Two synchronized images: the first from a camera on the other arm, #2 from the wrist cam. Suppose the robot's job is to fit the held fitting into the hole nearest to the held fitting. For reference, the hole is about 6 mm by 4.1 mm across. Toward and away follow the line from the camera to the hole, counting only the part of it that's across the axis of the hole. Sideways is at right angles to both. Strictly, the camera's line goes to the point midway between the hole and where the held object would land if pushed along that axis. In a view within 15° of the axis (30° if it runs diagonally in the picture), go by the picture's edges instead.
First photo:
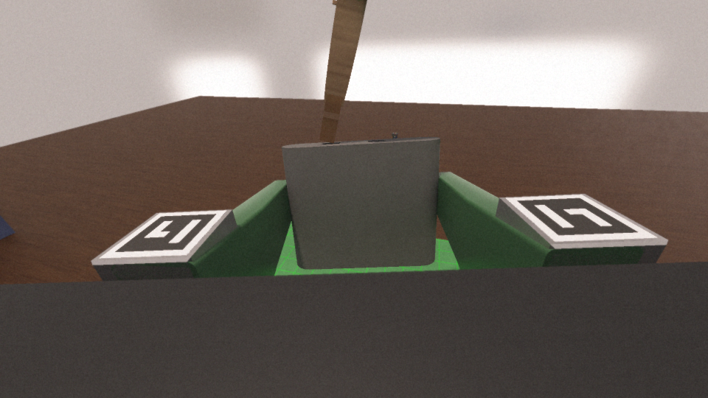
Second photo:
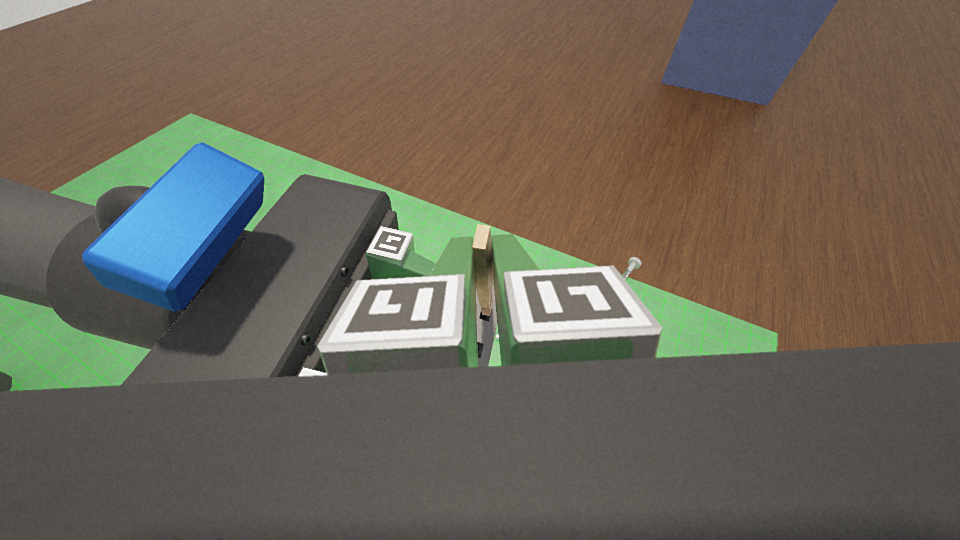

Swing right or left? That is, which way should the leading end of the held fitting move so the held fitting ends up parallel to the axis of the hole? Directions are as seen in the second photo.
Left
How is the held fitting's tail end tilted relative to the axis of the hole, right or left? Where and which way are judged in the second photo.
Left
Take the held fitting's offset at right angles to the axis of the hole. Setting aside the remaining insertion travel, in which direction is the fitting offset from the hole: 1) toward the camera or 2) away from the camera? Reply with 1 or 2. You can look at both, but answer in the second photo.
2
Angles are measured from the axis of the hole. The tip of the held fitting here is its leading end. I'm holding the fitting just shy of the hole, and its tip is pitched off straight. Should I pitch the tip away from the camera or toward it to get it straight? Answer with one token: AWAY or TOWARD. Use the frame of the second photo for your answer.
TOWARD
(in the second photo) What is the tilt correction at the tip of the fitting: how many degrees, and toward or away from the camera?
19° toward the camera
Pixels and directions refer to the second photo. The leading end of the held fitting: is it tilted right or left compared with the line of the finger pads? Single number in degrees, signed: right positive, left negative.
1
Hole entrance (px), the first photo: (331, 143)
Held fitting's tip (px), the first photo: (326, 140)
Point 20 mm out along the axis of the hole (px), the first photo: (326, 82)
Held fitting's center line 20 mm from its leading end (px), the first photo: (337, 80)
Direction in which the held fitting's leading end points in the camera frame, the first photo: [-0.22, 0.84, 0.51]
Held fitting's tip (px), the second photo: (487, 309)
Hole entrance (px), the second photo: (485, 313)
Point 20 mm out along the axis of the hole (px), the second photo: (499, 288)
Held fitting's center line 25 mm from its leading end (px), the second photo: (485, 289)
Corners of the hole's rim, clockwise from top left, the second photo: (482, 306), (491, 309), (488, 321), (479, 318)
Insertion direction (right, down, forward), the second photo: [-0.23, 0.55, 0.80]
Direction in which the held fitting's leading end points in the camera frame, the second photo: [0.06, 0.38, 0.92]
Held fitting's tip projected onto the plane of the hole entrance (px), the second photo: (486, 310)
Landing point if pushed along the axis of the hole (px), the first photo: (327, 143)
